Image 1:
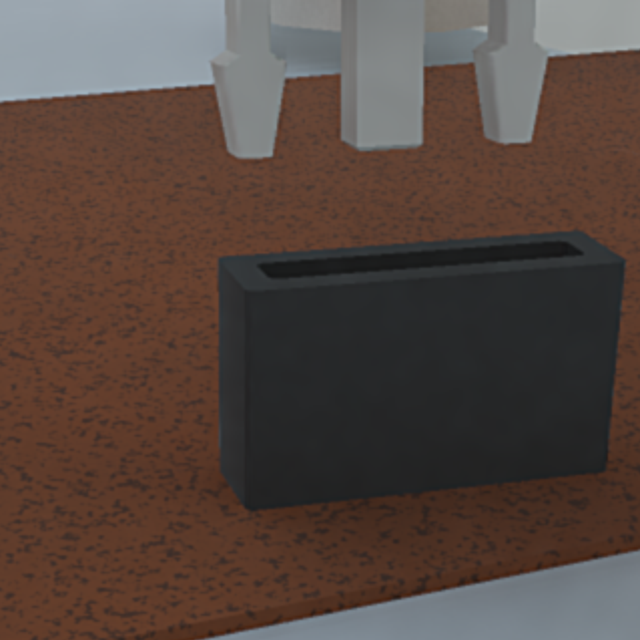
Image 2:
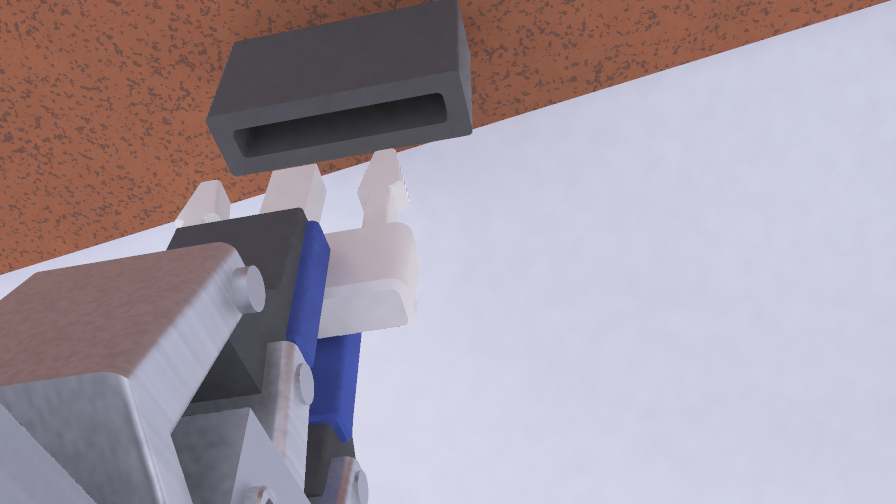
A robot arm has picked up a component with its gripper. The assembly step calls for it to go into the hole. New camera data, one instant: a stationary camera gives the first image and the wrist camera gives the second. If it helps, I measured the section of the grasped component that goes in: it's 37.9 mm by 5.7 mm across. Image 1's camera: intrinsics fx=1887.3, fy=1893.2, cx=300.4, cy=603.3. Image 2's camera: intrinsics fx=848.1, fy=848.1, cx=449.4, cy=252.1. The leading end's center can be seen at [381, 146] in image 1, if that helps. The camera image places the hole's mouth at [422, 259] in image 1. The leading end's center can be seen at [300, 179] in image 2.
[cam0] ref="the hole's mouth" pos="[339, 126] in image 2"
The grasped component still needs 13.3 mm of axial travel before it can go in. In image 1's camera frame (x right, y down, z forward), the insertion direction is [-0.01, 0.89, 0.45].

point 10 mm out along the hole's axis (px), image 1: [426, 172]
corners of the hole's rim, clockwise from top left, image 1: [254, 263], [565, 240], [587, 255], [269, 279]
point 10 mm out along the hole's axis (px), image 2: [334, 160]
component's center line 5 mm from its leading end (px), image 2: [295, 196]
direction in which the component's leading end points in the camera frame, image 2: [0.02, -0.63, 0.78]
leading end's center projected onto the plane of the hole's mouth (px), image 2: [310, 132]
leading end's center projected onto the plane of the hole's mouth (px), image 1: [377, 263]
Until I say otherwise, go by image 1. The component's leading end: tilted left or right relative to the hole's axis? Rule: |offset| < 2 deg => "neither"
neither
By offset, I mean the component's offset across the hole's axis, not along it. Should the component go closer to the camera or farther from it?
Farther
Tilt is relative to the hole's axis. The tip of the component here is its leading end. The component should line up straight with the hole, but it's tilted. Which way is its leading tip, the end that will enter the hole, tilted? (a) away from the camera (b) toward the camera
b
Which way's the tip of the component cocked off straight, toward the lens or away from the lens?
Toward
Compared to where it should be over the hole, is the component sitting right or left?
left
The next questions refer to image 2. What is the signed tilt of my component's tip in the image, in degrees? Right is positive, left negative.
1.9°
